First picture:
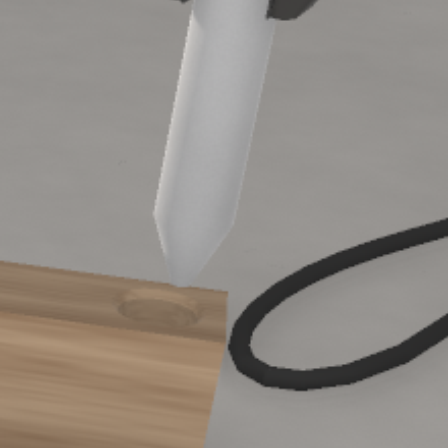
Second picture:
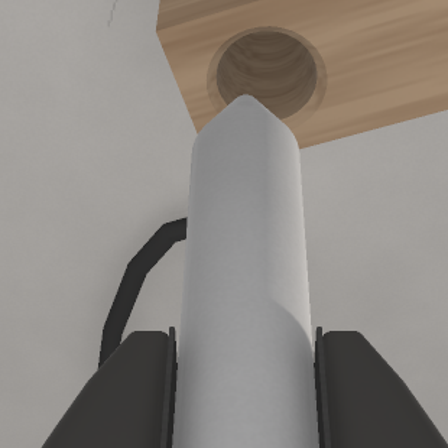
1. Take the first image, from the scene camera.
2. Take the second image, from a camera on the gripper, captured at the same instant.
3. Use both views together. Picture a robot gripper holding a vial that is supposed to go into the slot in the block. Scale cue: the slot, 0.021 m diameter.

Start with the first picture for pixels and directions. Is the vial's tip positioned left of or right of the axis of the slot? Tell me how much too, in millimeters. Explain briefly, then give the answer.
Tip at (180, 283), slot at (158, 307)
Gap along the axis ≈ 7.8 mm
Pushed straight in, it lands at (175, 310)
Its miss has a component of 16.9 px right
Scale that way ≈ 3.85 px/mm
Offset = 16.9 / 3.85 = 4.4 mm
So: 4.4 mm right
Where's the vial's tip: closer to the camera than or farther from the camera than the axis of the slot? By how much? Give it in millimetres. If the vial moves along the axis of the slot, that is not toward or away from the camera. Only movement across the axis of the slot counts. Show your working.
The first picture: tip at (180, 283), slot at (158, 307)
The second picture: tip at (245, 105), slot at (266, 82)
Let g be the gap along the axis, d the offset away from the first picture's camera, and s the offset to the right in the first picture
s ≈ 4.4 mm
In the first picture it looks 7.0 mm out along the axis: 0.92 g + 0.39 d = 7.0
In the second picture it looks 4.3 mm out along the axis: 0.5 g + 0.84 d + 0.2 s = 4.3
Solving: g = 7.9 mm, d = -0.6 mm
So: 0.6 mm closer
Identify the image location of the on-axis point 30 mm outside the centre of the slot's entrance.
(179, 201)
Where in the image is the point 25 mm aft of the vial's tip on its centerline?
(198, 194)
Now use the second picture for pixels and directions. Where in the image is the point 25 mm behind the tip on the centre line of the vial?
(245, 177)
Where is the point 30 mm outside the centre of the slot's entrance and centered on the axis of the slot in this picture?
(269, 165)
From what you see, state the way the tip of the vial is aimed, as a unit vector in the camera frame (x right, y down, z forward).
[0.00, -0.70, 0.72]
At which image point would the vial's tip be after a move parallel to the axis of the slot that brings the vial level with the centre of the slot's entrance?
(245, 85)
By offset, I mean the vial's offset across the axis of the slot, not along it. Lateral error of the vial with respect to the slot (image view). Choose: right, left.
Left
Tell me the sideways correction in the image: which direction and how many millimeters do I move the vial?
Right, 4.4 mm
